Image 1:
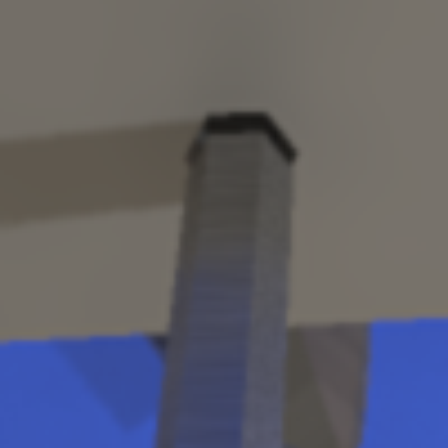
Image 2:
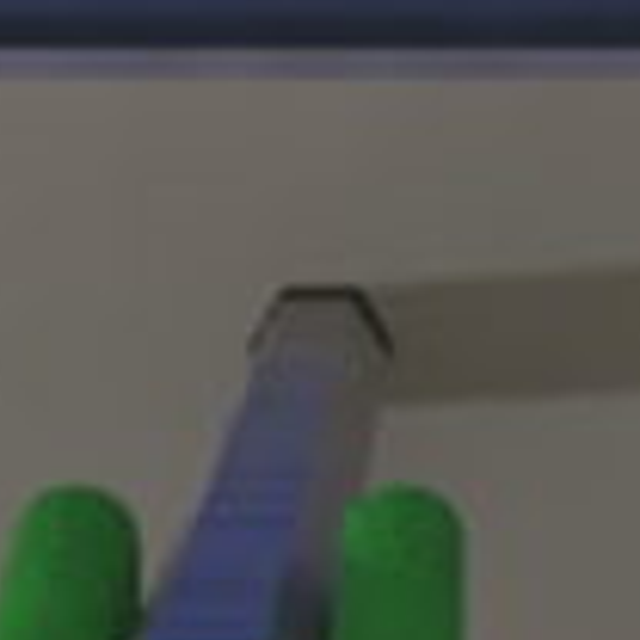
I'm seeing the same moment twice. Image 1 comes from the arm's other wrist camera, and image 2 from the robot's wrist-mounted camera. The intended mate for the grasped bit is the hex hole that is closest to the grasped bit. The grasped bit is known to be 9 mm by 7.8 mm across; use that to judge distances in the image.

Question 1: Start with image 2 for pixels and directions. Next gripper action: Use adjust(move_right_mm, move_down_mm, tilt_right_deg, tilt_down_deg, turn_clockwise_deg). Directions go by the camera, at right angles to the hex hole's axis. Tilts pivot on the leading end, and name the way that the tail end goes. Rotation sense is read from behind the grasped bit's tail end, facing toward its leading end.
adjust(0.1, 0.0, 0, 0, 0)
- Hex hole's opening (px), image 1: (241, 156)
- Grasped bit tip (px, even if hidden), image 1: (240, 170)
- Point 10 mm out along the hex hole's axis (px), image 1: (236, 219)
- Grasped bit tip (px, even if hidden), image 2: (318, 356)
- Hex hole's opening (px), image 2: (322, 349)
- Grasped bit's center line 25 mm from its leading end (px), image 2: (295, 435)
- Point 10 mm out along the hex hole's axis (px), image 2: (312, 378)
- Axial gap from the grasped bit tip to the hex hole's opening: 2 mm
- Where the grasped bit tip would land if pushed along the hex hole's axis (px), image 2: (321, 350)
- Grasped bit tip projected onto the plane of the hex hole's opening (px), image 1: (241, 156)

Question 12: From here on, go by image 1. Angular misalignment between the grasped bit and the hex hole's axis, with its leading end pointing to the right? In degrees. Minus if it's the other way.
0.4
